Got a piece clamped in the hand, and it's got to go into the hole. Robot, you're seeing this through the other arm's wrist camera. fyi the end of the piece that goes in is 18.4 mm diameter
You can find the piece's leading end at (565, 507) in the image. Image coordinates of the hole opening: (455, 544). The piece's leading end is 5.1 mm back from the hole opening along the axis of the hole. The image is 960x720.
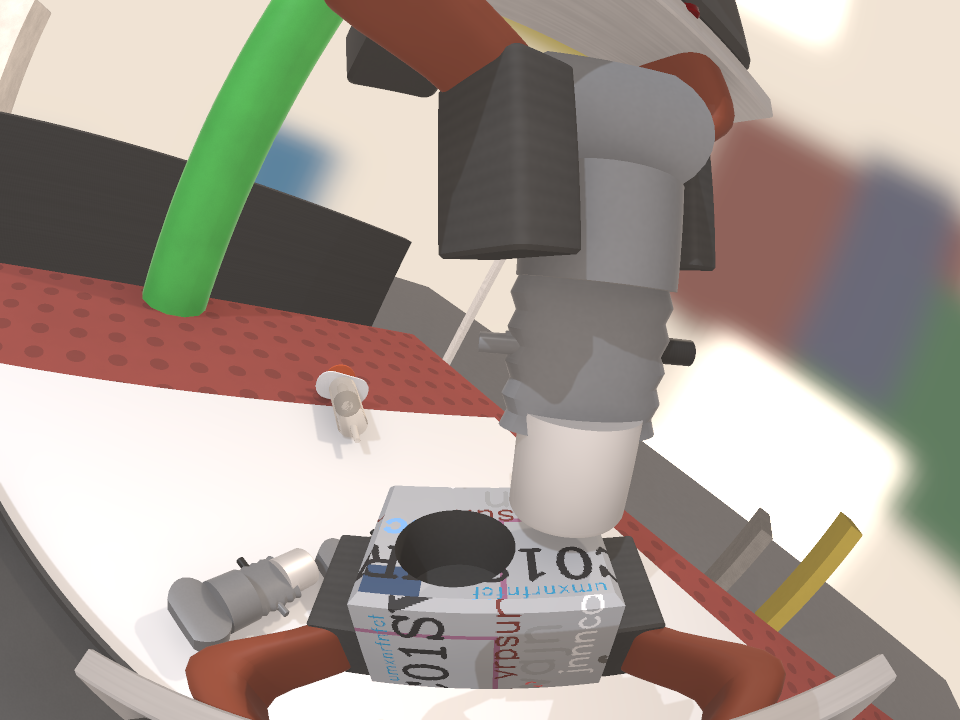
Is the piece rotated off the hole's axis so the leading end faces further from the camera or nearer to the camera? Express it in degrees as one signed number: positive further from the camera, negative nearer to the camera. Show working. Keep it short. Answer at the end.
If it were straight, the piece would be seen about 55° from end-on
It's seen about 61° from end-on
Its tail end leans 61 - 55 = 6° further from the camera, so its leading end points nearer to the camera
Answer: -6
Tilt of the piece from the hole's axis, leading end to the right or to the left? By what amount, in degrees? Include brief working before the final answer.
Leading end at (565, 507)
50 mm back along its center line: (604, 178)
If it were straight, that would be at (583, 169)
The difference has a component of 26.0 px to the right
At about 7.22 px/mm, that's 26.0 / 7.22 = 3.6 mm
Its tail end leans asin(3.6 / 50) = 4° that way, so its leading end points to the left
Answer: 4 degrees left
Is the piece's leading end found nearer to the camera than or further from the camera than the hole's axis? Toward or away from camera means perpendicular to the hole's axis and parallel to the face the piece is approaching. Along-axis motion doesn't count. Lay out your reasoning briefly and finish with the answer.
Leading end at (565, 507), hole at (455, 544)
Gap along the axis ≈ 5.1 mm
Pushed straight in, it lands at (562, 531)
Its miss has a component of 16.5 px further from the camera
Scale that way ≈ 3.9 px/mm
Offset = 16.5 / 3.9 = 4.2 mm
Answer: Further
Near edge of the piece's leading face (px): (571, 537)
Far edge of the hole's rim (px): (462, 510)
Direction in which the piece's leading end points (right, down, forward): [-0.08, 0.98, 0.19]
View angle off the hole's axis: 49 degrees
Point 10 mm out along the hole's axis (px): (452, 493)
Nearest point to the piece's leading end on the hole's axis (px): (453, 519)
